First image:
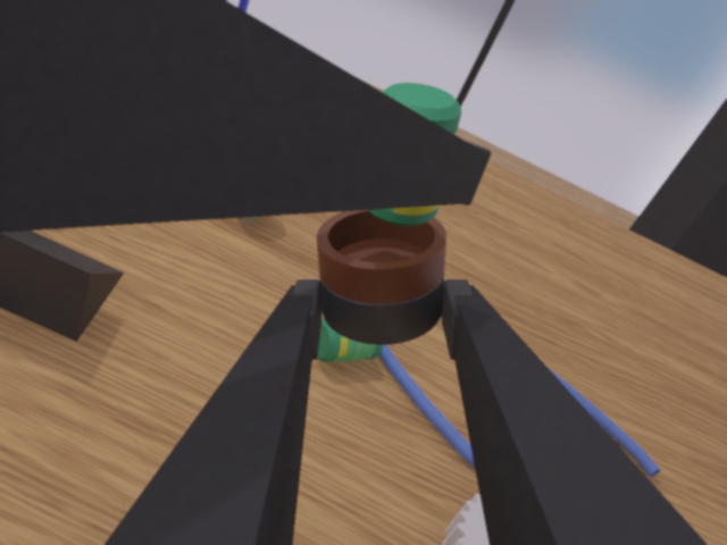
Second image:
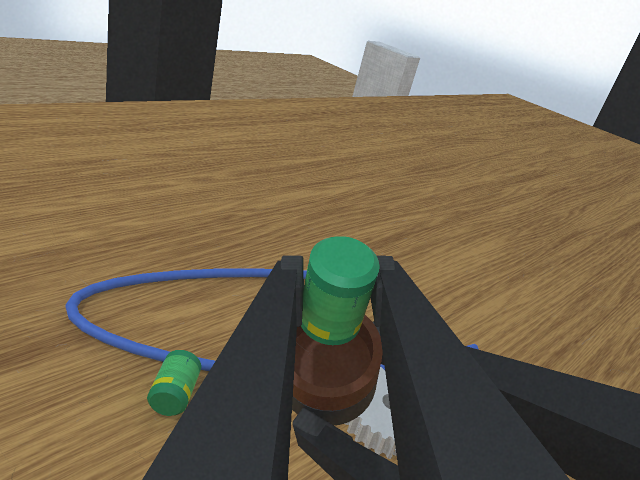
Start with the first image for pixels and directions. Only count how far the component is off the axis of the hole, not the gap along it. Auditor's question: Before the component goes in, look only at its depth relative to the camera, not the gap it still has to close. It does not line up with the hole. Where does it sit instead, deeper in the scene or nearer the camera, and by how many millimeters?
Deeper in the scene, 3.7 mm
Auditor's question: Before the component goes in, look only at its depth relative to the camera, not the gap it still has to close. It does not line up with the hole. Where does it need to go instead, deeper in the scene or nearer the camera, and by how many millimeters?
Nearer the camera, 3.7 mm
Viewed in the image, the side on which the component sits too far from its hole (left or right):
Right
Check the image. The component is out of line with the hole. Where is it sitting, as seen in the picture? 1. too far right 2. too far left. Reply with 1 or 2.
1
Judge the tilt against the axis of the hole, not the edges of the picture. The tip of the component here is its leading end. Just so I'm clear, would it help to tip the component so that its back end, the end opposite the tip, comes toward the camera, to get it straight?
No
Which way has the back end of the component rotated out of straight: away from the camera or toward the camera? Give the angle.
Toward the camera, 3°
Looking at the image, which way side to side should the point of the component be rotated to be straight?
Right
